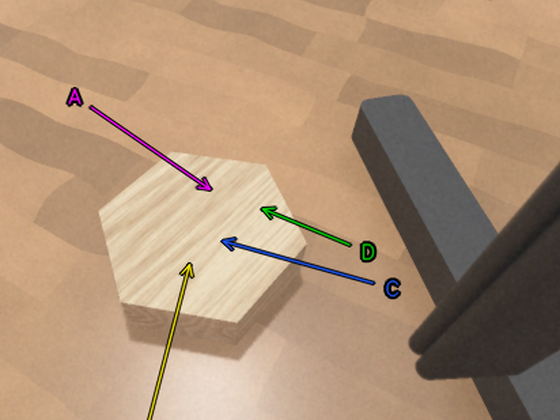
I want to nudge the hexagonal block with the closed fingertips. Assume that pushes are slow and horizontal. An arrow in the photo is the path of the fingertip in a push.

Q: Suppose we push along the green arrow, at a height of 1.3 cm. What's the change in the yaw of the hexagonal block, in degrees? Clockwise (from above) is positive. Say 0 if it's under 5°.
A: -16
